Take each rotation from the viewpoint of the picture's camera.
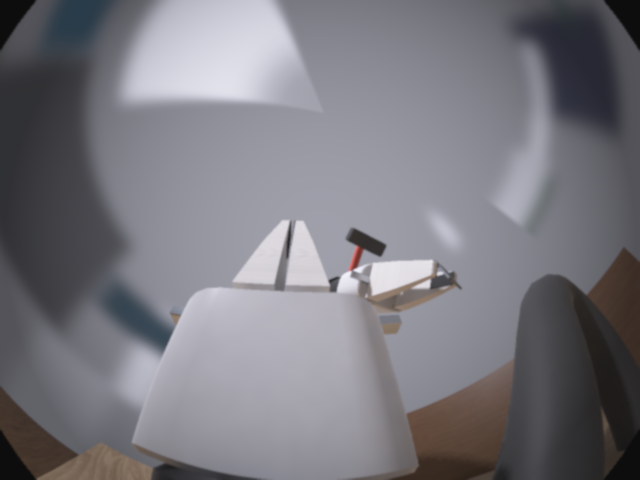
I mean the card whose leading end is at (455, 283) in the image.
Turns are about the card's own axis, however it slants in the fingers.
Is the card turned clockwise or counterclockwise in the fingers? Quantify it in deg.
11° clockwise
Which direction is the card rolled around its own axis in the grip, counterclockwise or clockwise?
clockwise
